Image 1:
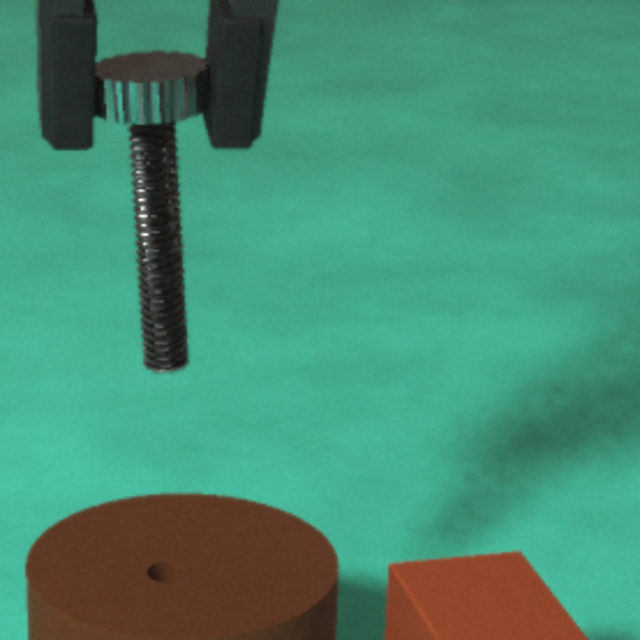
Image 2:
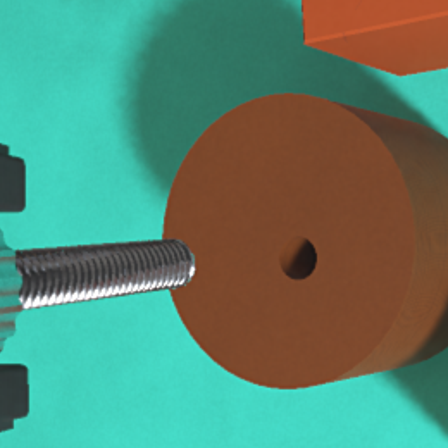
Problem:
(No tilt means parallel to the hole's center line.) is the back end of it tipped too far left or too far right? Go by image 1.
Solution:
left

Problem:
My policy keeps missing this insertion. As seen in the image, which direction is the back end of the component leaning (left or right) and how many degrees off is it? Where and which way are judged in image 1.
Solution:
Left, 3 degrees

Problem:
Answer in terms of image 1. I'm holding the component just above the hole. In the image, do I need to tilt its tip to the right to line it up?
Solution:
No

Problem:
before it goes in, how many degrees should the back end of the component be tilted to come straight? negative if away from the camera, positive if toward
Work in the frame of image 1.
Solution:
-2°

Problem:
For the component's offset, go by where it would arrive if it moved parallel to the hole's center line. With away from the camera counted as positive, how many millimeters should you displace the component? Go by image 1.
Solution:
1.0 mm
